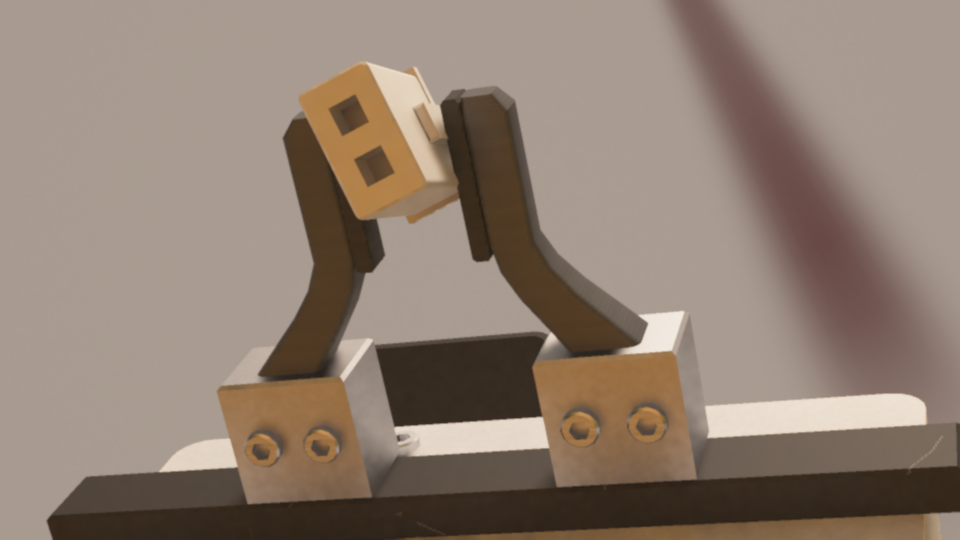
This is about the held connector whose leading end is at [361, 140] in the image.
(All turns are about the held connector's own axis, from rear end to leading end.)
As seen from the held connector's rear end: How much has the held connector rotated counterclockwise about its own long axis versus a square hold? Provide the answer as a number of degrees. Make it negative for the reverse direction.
-21
